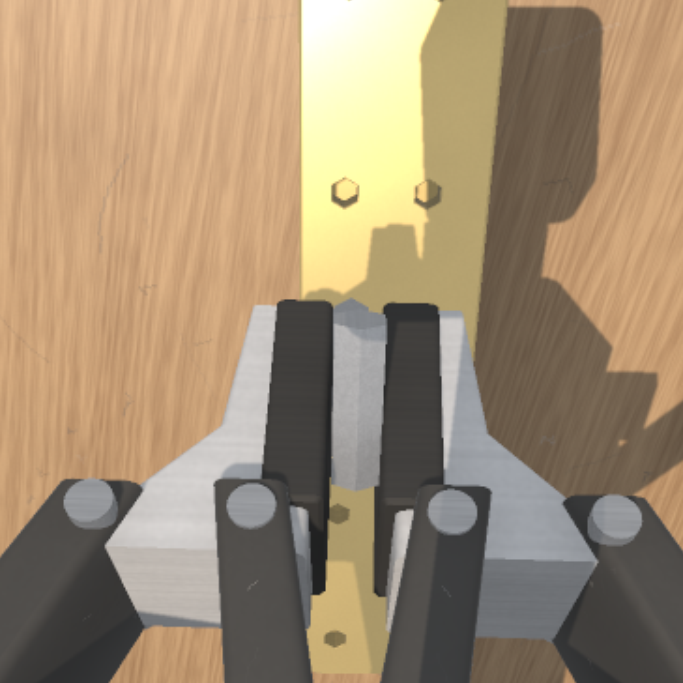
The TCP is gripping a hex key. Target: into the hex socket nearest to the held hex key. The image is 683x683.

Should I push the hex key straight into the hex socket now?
Yes. It's lined up and straight, so guide it straight in.
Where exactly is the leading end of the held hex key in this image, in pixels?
(350, 315)
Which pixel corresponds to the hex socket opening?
(344, 193)
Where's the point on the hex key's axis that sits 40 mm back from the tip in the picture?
(355, 444)
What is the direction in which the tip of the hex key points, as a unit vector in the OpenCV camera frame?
[0.00, -0.46, 0.89]
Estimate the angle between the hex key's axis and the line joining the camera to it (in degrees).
20 degrees
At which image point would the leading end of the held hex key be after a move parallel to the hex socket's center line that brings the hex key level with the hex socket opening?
(345, 194)
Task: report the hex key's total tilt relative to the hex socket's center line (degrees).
0 degrees
